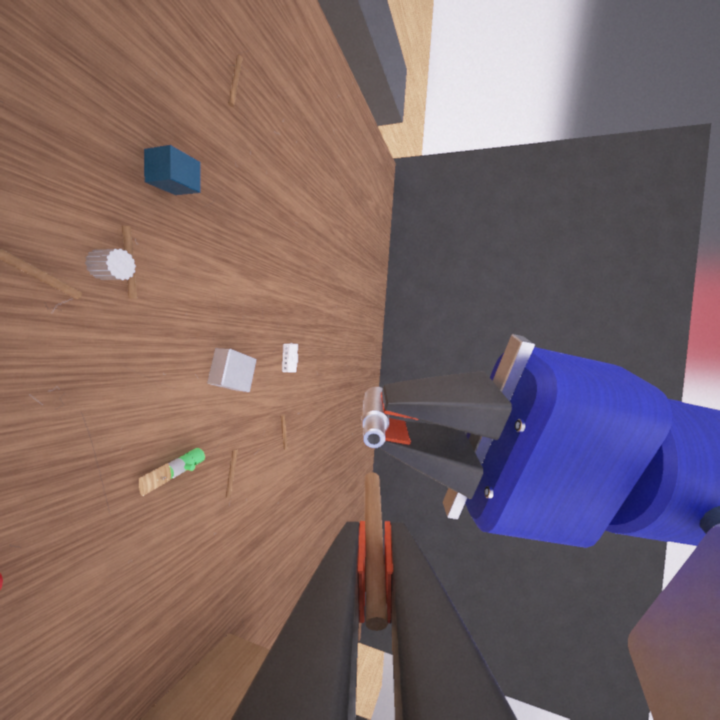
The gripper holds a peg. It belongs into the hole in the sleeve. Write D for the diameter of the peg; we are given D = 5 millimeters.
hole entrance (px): (373, 439)
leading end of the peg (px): (371, 478)
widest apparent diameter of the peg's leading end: 15 px
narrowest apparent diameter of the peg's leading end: 11 px
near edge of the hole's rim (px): (374, 433)
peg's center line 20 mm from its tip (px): (373, 527)
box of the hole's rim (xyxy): [367, 433, 380, 444]
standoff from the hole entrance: 19.5 mm
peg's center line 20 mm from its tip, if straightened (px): (369, 524)
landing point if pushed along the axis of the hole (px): (373, 444)

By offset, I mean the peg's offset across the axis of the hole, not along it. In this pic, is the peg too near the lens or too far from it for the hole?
Too far

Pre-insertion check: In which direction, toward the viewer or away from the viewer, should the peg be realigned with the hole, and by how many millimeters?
Toward the viewer, 2.7 mm

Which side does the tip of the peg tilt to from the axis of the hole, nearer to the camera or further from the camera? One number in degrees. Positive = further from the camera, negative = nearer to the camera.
-2.9

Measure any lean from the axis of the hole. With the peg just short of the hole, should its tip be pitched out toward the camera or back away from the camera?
Back away from the camera
